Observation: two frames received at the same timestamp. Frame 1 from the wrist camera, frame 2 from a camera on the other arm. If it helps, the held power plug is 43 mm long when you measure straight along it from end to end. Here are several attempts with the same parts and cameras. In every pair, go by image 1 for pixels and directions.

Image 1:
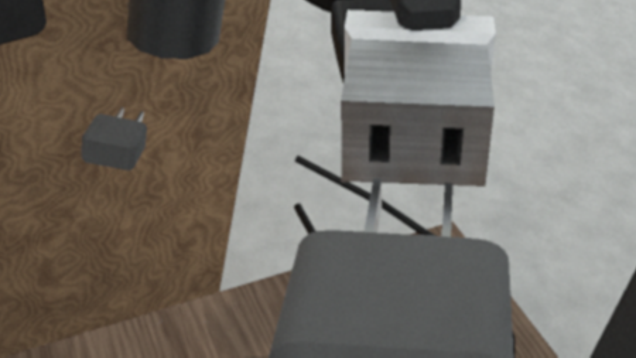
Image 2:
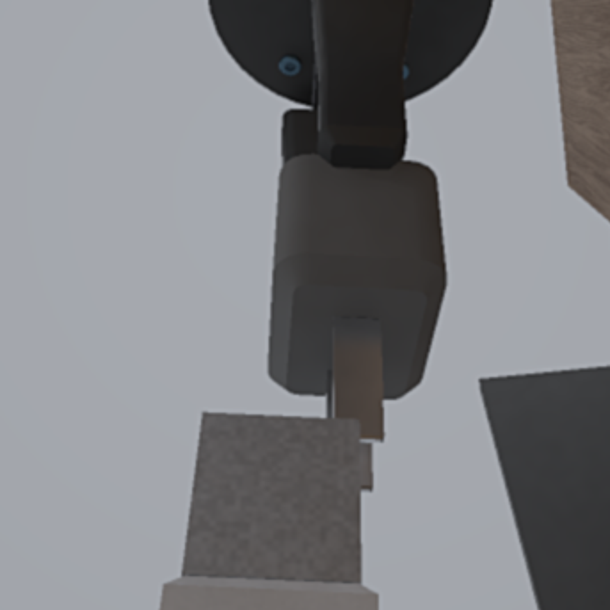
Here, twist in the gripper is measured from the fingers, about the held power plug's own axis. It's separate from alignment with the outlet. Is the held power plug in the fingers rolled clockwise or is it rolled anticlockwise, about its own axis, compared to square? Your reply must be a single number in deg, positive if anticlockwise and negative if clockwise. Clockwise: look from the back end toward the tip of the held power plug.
+1
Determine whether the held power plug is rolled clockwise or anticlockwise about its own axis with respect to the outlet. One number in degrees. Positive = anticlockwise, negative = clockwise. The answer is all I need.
+1
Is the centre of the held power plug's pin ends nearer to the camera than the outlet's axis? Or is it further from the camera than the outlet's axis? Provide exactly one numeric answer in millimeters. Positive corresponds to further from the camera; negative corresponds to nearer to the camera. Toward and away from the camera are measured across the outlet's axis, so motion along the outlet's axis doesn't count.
+9
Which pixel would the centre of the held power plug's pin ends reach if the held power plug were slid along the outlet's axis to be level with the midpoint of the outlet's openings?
(413,185)

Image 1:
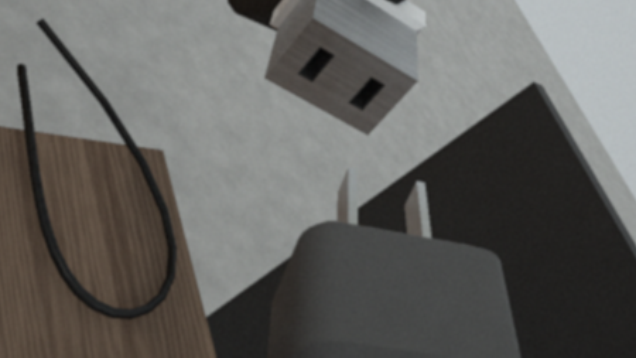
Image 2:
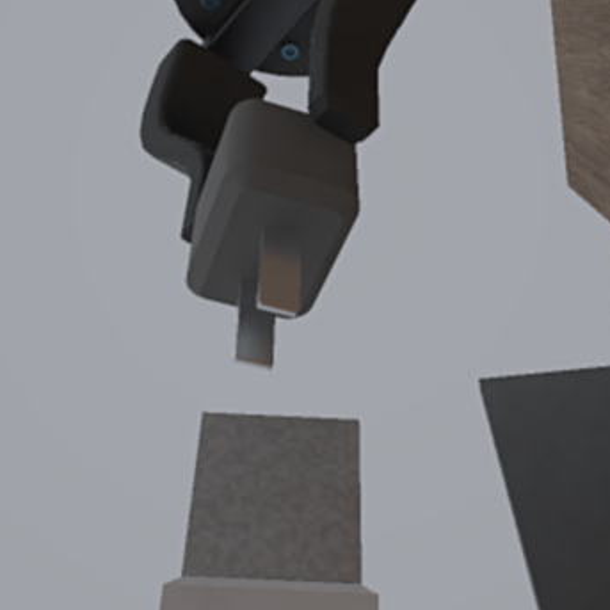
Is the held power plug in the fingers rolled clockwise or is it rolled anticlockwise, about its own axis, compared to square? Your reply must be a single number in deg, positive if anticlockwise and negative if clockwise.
-18
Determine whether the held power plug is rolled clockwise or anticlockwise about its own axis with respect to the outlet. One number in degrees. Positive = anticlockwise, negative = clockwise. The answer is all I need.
+17
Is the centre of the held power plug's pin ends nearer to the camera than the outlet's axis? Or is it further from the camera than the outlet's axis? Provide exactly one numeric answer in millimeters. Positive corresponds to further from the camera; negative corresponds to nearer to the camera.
+2
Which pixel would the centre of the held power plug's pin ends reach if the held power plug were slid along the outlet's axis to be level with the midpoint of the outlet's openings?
(384,89)

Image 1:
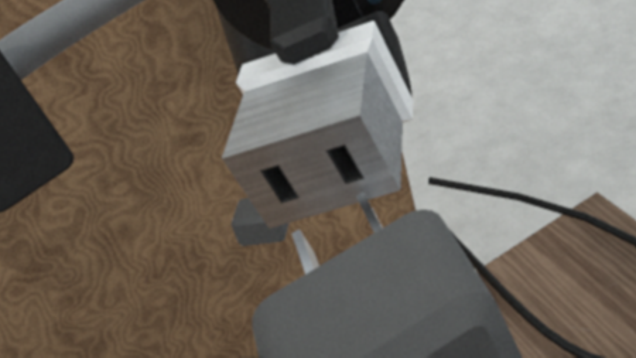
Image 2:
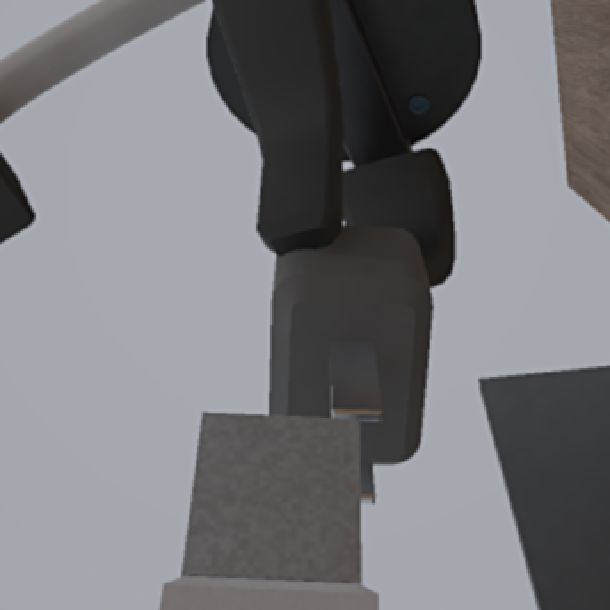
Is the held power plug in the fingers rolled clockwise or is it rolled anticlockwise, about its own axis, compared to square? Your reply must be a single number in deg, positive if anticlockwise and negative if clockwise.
+25
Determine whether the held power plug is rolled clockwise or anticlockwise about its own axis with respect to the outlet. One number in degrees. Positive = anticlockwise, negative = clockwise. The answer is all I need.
-1
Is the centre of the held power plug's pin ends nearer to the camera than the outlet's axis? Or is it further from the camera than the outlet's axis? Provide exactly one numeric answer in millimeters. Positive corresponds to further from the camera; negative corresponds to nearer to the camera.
+8
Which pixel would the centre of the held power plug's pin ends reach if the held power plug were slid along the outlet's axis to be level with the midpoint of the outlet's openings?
(336,210)
